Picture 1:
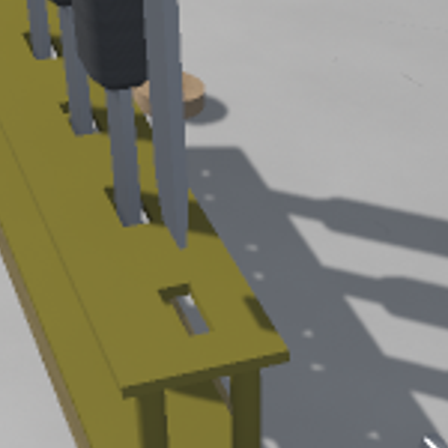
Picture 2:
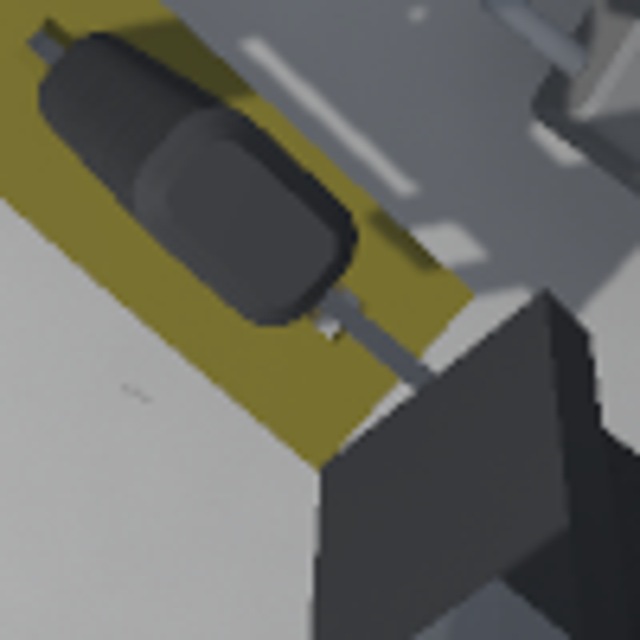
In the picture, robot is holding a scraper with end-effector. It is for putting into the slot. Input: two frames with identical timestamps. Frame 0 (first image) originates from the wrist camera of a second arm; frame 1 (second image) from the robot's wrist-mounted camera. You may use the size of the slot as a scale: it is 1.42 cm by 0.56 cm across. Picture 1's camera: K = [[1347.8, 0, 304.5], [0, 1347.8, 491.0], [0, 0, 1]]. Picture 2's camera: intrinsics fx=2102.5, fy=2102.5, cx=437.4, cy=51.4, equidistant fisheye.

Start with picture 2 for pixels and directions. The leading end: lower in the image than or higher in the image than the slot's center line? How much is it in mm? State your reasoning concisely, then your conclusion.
Leading end at (308, 284), slot at (307, 285)
Gap along the axis ≈ 11.9 mm
Pushed straight in, it lands at (281, 261)
Its miss has a component of 25.4 px up in the image
Scale that way ≈ 8.81 px/mm
Offset = 25.4 / 8.81 = 2.9 mm
Answer: higher, 2.9 mm

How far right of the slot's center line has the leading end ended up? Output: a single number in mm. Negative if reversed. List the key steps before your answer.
Leading end at (308, 284), slot at (307, 285)
Gap along the axis ≈ 11.9 mm
Pushed straight in, it lands at (281, 261)
Its miss has a component of 25.9 px left
Scale that way ≈ 8.78 px/mm
Offset = 25.9 / 8.78 = 2.9 mm
Answer: -2.9
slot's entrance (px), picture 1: (185, 309)
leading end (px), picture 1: (174, 233)
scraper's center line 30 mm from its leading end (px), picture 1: (163, 53)
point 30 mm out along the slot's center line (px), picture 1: (176, 142)
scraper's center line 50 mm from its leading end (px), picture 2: (459, 412)
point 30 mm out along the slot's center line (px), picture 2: (384, 350)
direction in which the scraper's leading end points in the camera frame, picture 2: [-0.31, -0.11, 0.95]
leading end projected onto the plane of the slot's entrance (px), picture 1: (178, 295)
